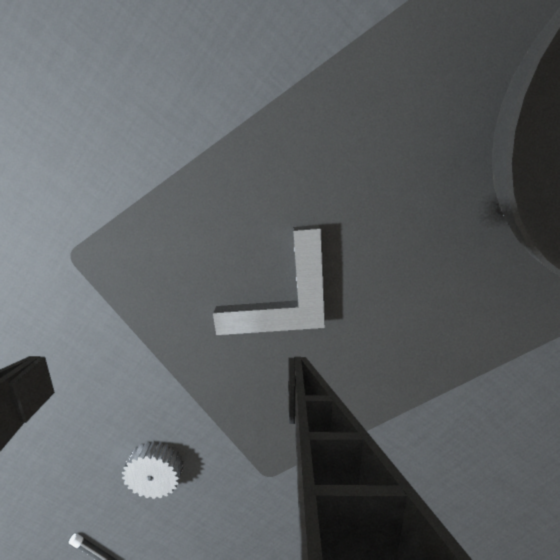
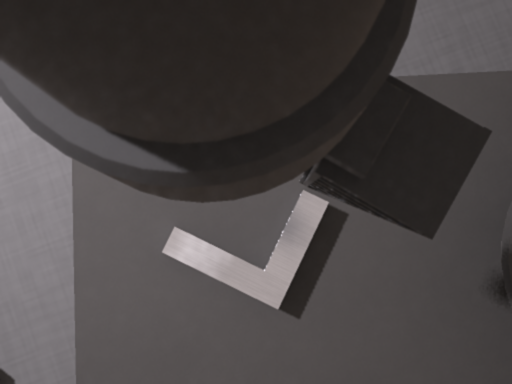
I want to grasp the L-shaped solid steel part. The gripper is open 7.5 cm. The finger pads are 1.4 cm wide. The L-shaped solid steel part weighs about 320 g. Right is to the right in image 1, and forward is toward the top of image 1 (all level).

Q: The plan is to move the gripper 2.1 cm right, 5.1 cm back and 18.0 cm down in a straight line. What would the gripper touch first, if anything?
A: The L-shaped solid steel part
